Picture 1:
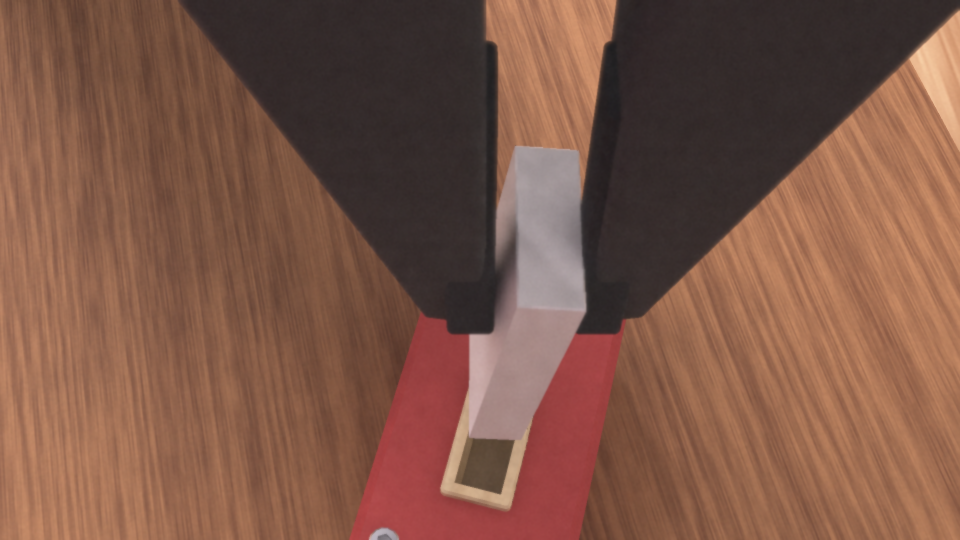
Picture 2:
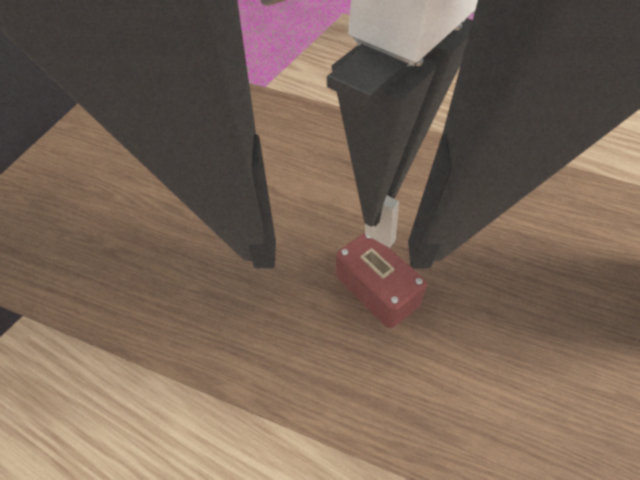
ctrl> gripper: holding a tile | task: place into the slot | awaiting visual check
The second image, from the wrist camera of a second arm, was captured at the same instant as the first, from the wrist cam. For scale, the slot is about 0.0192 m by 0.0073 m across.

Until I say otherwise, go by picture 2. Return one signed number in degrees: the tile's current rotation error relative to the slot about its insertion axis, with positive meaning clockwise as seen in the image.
-14
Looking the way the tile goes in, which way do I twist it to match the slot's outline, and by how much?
Clockwise, 14°
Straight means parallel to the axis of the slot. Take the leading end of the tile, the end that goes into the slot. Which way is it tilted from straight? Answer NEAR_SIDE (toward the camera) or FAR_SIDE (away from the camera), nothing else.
FAR_SIDE
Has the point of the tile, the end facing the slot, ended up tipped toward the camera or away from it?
Away from it
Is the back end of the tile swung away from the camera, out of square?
No
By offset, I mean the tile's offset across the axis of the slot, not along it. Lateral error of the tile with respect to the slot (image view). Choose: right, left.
Left
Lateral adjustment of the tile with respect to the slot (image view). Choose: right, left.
Right
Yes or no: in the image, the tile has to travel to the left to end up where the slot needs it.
No
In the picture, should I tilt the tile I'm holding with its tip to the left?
Yes
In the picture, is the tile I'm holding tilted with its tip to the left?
No
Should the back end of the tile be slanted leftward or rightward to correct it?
It should be slanted rightward.
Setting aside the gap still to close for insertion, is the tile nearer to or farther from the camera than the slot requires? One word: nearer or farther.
farther
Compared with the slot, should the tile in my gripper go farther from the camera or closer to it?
It should go closer to the camera.
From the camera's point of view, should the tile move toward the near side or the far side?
Toward the near side.
